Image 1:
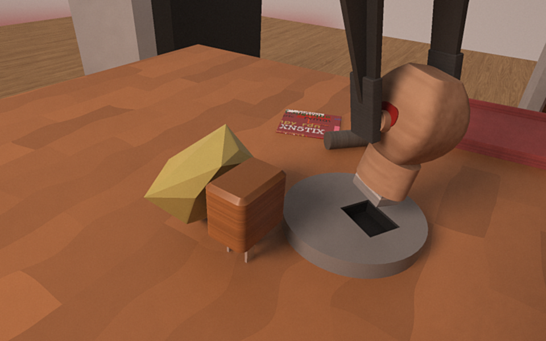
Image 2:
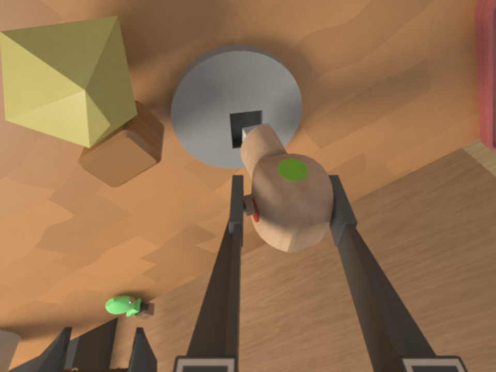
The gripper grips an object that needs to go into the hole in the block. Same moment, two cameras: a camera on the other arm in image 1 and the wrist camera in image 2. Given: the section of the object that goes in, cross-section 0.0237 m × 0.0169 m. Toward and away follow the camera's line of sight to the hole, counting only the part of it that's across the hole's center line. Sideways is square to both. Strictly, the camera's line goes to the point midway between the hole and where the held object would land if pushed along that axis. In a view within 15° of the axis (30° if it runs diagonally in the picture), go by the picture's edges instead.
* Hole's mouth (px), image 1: (369, 217)
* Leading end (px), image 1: (374, 193)
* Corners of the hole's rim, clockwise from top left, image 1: (342, 208), (368, 200), (398, 226), (370, 236)
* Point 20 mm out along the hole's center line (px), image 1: (376, 189)
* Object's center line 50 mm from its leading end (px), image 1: (412, 117)
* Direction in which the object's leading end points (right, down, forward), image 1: [-0.25, 0.82, 0.52]
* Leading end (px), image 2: (254, 139)
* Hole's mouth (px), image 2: (246, 130)
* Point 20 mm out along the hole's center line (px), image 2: (251, 148)
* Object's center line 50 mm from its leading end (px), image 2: (286, 199)
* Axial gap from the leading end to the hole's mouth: 14.8 mm
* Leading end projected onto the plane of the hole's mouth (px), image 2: (250, 126)
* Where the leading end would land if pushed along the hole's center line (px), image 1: (369, 213)
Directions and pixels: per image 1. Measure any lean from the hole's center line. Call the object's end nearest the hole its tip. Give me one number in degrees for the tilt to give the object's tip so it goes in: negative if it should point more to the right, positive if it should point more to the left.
-11°
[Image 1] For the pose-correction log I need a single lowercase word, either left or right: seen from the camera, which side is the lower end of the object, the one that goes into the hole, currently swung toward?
left
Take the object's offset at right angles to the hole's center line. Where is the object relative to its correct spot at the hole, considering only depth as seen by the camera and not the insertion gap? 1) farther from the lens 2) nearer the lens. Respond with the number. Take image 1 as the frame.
1
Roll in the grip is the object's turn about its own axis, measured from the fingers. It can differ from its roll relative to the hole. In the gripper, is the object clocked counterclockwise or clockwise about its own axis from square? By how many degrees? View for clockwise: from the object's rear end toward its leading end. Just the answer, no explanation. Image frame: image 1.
Clockwise, 2°
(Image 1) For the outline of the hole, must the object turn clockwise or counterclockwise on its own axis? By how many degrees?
Counterclockwise, 2°
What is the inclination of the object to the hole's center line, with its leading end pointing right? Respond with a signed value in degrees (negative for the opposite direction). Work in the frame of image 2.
-9
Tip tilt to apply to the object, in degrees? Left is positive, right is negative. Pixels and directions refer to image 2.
-9°
